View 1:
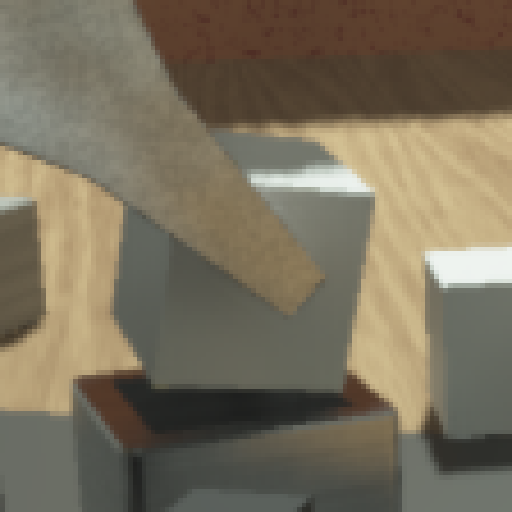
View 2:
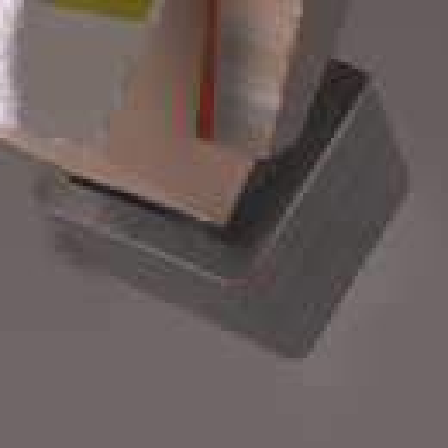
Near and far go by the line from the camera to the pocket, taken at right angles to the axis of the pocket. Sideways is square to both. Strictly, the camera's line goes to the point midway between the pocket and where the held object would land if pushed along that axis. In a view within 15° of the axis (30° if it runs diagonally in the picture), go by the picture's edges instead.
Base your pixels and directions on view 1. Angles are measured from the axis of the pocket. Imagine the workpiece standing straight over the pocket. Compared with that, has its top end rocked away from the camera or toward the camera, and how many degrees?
Toward the camera, 4.8 degrees.

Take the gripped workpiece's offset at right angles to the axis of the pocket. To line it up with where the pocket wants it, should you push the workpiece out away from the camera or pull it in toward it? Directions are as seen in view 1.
Pull in

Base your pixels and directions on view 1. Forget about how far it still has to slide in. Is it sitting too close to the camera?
No

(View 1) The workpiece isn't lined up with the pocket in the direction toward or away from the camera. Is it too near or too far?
Too far

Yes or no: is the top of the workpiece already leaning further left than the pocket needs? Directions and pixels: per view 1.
no

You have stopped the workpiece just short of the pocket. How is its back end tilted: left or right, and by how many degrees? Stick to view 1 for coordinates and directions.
Right, 11.6°
